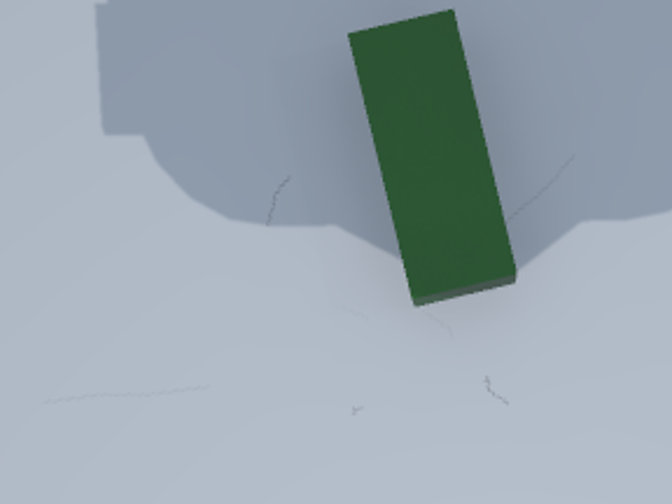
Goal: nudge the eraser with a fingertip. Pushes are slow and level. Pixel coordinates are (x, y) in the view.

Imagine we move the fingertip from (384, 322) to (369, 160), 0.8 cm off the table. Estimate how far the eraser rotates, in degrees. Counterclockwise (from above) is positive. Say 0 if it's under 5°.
0
